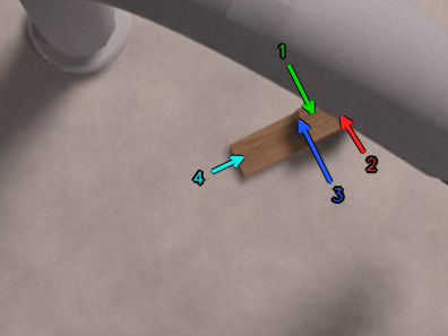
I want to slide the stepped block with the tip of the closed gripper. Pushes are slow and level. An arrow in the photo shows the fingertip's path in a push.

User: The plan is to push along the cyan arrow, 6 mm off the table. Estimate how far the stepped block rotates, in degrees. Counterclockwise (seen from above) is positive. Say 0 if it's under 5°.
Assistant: 0
